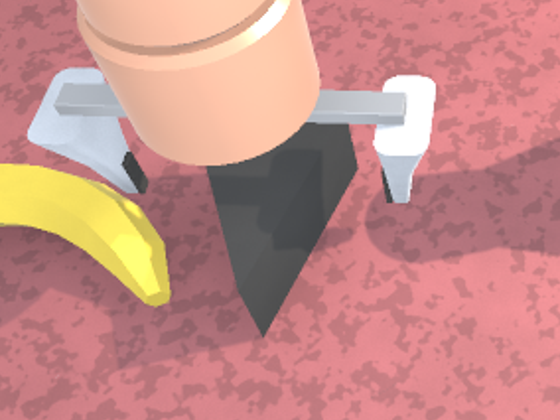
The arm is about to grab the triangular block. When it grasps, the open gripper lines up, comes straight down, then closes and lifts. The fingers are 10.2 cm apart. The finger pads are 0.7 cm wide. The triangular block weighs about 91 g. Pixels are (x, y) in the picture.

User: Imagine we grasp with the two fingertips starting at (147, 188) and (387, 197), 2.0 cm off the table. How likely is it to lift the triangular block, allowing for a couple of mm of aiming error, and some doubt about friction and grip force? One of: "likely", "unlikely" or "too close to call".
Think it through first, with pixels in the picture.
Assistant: Way in: clear.
The fingers overlap it by 1.7 cm from their tips.
Width at the pads: 4.4 cm
Once gripped, the pads press on it about 20° from head-on.
Weight: about 91 g
Center of mass: (270, 195), 0.1 cm horizontally from the middle of where it's gripped
The pads can hold that.
Answer: likely
